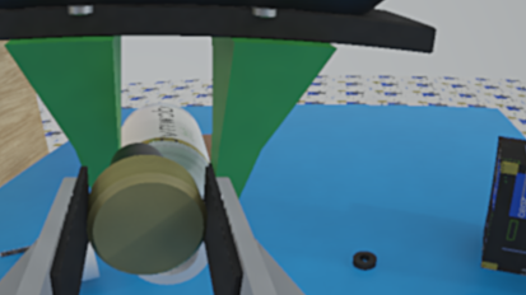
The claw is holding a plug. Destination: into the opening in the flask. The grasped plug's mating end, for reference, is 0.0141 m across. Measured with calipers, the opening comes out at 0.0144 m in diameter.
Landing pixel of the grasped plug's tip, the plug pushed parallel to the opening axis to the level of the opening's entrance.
(137, 164)
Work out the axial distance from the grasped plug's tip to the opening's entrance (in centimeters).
0.2
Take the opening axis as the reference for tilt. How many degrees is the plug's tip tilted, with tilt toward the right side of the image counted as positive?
-5°
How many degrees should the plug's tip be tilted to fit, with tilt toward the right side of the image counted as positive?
5°
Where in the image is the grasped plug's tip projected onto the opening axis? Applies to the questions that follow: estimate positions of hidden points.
(168, 255)
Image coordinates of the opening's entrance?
(167, 250)
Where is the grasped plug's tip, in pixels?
(137, 168)
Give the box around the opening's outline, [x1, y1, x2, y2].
[136, 224, 199, 275]
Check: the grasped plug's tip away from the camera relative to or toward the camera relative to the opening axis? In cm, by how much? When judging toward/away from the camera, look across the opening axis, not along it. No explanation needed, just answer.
2.2 cm toward
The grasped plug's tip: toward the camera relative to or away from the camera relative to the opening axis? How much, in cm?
2.2 cm toward
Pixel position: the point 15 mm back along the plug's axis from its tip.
(144, 205)
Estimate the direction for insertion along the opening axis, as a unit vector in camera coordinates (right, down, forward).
[0.00, -0.44, 0.90]
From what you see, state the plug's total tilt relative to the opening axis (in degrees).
5
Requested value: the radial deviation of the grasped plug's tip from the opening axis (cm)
2.3
